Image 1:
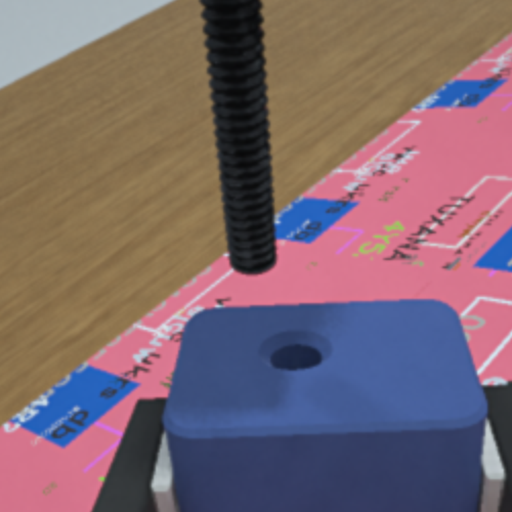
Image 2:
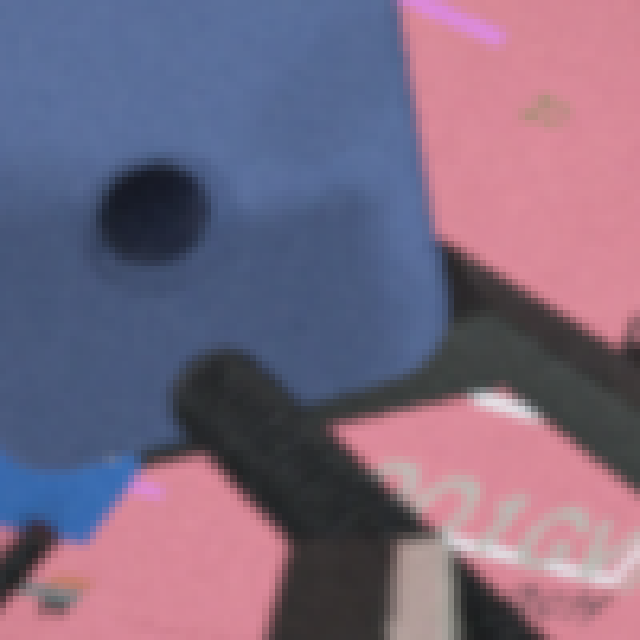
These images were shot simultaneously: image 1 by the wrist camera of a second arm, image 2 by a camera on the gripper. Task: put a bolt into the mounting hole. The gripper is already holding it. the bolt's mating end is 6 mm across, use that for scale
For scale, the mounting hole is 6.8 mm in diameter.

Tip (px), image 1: x=253, y=261
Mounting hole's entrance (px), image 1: x=295, y=349
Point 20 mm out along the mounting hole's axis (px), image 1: x=286, y=200
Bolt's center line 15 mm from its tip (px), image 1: x=243, y=147
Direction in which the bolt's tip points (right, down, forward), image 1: [0.02, 0.70, 0.72]
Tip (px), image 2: x=215, y=392
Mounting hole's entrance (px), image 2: x=160, y=225
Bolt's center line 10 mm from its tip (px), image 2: x=293, y=469
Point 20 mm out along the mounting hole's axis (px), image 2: x=245, y=391
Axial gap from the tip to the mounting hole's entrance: 12 mm
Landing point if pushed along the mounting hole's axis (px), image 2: x=165, y=291
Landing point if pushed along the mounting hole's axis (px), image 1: x=261, y=348

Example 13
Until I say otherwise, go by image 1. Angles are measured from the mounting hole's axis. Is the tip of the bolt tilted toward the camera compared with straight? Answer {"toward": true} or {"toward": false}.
{"toward": false}

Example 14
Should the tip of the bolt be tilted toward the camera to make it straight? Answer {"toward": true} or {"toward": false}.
{"toward": true}

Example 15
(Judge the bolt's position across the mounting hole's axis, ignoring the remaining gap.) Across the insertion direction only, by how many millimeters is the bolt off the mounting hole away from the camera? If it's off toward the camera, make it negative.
+1 mm

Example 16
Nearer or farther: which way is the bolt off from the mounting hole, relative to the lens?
Farther

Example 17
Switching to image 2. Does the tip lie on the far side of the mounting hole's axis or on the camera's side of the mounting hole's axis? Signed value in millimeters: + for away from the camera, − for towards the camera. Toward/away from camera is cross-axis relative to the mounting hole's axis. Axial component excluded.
4
